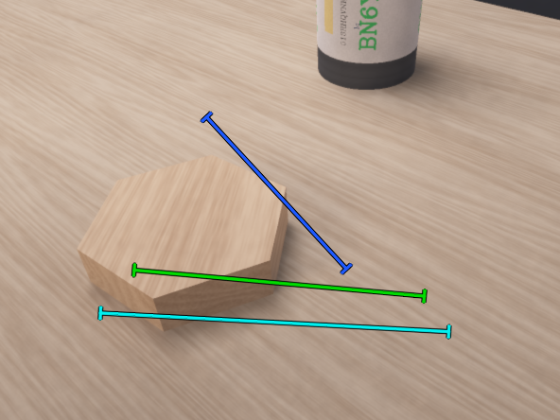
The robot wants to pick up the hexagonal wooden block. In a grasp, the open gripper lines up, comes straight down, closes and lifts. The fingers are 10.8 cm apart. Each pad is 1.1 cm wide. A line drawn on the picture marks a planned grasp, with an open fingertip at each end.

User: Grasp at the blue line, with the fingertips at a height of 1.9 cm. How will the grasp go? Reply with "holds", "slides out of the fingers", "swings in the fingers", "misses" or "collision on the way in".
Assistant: misses
